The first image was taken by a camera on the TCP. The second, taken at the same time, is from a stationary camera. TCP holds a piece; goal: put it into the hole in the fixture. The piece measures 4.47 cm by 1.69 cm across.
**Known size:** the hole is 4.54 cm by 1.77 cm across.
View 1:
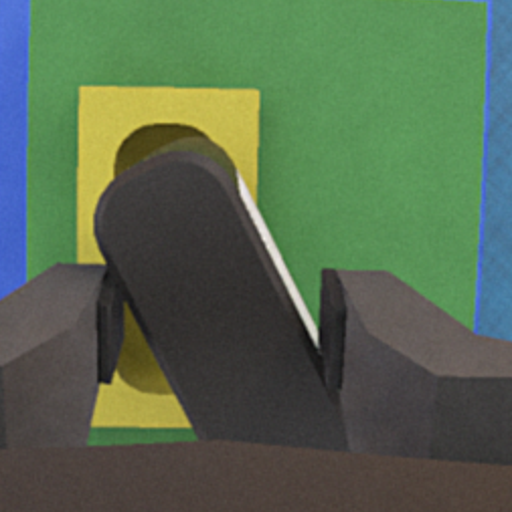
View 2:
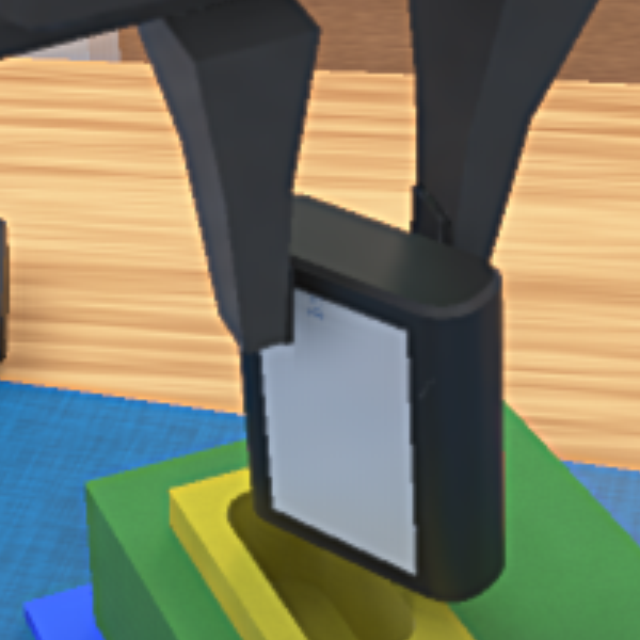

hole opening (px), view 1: (165, 261)
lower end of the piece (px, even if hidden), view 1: (228, 268)
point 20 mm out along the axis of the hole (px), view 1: (165, 279)
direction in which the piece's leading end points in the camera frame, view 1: [0.00, -0.15, 0.99]
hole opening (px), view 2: (317, 565)
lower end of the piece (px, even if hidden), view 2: (375, 535)
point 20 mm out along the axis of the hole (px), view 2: (316, 465)
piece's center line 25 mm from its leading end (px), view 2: (369, 411)
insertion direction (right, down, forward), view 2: [0.04, 0.87, 0.48]
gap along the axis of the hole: 3.3 mm
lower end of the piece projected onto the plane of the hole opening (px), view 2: (375, 551)
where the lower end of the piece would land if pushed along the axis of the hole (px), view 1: (227, 265)

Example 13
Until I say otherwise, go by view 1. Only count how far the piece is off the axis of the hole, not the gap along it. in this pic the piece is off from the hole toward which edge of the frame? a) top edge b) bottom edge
b

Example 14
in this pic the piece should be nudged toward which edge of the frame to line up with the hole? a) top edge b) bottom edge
a

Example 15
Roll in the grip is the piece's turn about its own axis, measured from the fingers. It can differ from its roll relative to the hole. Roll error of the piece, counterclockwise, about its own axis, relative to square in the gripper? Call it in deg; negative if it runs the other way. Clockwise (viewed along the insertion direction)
+28

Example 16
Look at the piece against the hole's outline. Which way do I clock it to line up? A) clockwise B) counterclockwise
A

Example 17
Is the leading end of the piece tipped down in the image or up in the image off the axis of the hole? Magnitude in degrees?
0°

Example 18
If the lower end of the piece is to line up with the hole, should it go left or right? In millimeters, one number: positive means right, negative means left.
-10.1

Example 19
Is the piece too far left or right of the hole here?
right

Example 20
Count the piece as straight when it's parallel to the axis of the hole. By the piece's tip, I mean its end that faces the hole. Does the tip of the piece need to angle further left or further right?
Further left

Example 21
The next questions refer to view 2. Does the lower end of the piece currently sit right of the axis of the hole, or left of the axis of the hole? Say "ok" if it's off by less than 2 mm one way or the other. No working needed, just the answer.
right

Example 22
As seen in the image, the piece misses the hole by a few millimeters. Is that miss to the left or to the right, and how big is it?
To the right, 9.3 mm
